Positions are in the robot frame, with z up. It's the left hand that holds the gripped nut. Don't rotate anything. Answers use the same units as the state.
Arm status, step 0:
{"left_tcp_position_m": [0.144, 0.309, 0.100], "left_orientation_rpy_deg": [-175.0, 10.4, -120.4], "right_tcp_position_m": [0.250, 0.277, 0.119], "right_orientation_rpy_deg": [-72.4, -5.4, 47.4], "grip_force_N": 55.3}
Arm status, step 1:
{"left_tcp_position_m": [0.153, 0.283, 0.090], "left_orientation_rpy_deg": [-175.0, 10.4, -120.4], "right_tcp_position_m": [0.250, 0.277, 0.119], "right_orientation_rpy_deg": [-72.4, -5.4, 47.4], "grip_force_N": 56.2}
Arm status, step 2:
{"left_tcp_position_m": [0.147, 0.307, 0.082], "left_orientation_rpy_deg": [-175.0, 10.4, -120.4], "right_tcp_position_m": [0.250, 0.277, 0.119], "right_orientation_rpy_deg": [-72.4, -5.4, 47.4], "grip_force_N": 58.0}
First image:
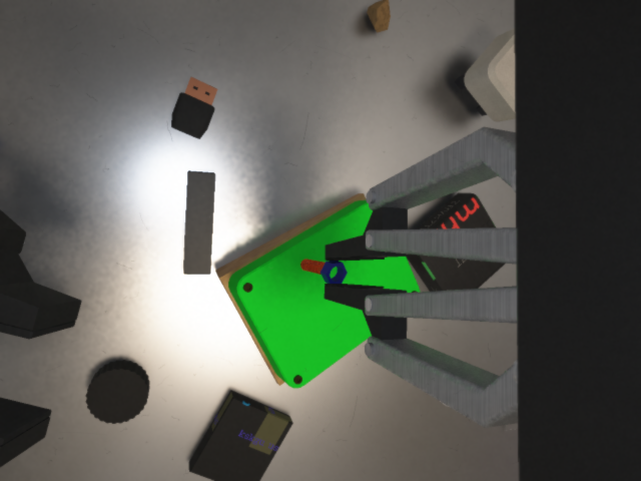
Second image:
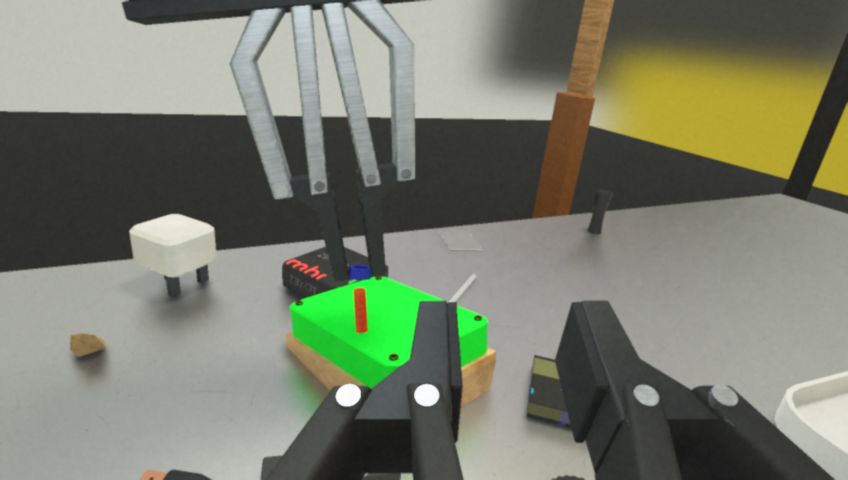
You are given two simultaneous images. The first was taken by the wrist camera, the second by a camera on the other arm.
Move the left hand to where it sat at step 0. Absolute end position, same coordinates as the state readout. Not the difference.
[0.144, 0.309, 0.100]

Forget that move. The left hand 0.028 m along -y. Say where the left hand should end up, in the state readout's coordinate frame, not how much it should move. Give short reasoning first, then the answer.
Now at [0.147, 0.307, 0.082]
Move by [0.000, -0.028, 0.000]
x: 0.147 + 0.000 = 0.147
y: 0.307 - 0.028 = 0.279
z: 0.082 + 0.000 = 0.082
Final answer: [0.147, 0.279, 0.082]
